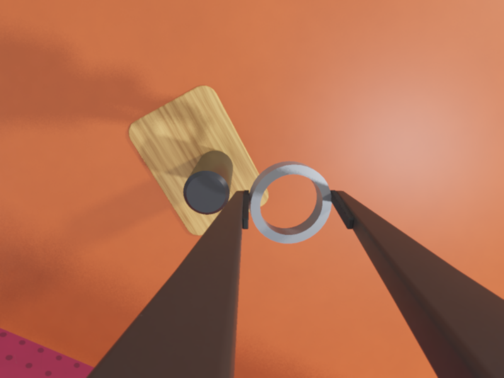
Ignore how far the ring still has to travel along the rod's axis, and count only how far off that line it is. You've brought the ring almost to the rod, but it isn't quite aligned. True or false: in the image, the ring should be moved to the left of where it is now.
True
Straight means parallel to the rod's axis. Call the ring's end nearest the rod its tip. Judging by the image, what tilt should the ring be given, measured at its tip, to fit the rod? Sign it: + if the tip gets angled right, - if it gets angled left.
7°
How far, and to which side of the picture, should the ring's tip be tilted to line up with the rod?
7° to the right
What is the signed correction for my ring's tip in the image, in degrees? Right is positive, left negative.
7°
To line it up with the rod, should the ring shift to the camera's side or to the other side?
the other side
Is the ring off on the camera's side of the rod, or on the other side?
the camera's side
